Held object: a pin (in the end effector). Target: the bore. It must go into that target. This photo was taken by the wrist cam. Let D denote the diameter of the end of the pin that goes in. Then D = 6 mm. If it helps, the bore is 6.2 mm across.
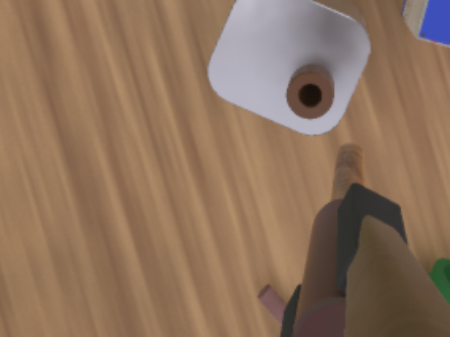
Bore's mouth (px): [310, 95]
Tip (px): [350, 157]
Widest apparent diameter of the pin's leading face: 29 px
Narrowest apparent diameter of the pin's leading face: 28 px
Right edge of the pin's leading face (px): [364, 158]
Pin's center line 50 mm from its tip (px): [342, 289]
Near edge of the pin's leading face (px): [351, 143]
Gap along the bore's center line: 32.7 mm
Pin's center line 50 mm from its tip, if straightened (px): [355, 310]
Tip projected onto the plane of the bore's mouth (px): [348, 109]

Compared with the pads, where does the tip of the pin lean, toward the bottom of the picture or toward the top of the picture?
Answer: Down

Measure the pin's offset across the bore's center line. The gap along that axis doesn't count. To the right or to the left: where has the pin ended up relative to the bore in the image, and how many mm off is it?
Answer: To the right, 10.5 mm

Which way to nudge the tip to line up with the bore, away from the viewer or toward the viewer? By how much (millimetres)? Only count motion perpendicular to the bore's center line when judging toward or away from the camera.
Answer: Toward, 2.8 mm

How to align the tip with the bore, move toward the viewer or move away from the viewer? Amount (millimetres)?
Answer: Toward, 2.8 mm

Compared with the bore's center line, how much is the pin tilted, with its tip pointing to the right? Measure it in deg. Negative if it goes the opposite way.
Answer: 2
